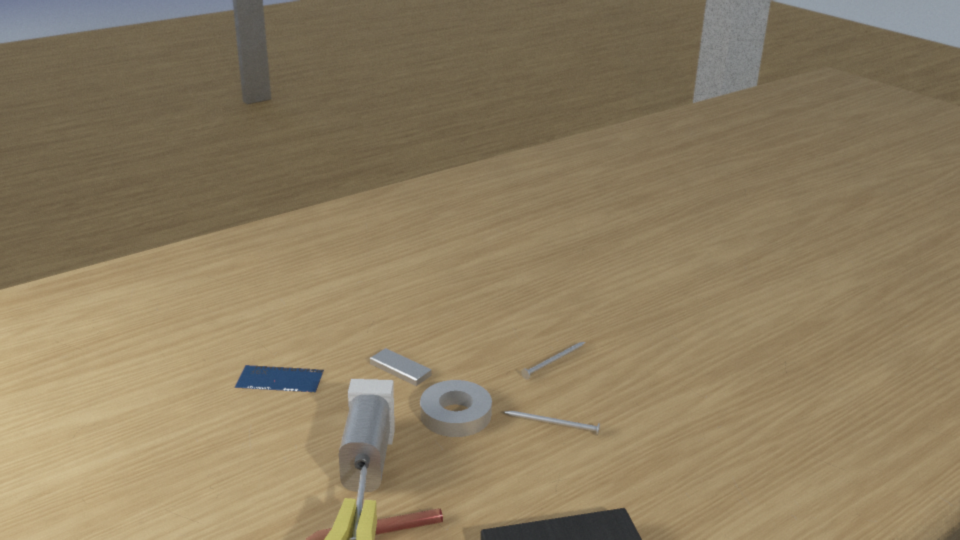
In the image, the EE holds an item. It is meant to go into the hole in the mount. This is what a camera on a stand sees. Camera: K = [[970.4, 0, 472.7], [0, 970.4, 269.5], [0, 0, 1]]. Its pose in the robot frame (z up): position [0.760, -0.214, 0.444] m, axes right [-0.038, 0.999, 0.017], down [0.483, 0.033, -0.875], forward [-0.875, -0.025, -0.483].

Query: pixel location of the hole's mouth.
(361, 465)
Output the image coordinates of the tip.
(364, 465)
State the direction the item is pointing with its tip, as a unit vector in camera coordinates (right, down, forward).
[-0.01, -0.48, 0.88]
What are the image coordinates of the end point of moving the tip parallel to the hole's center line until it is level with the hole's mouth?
(364, 463)
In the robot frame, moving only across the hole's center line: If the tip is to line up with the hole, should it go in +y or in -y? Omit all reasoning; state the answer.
-y
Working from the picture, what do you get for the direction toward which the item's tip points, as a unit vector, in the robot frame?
[-1.00, -0.05, 0.00]
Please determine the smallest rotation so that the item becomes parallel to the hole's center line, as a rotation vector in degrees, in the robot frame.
[0, 0, -3]
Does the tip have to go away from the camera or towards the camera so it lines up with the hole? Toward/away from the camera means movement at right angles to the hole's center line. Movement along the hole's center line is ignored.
Away
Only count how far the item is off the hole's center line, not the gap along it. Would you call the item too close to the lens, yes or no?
Yes
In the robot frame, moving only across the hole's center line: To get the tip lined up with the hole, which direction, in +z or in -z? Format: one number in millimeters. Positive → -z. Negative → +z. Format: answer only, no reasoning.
1.0
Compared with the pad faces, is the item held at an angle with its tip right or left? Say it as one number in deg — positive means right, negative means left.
-6
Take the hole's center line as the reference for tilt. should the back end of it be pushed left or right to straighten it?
left
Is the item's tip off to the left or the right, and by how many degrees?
The left, 3°
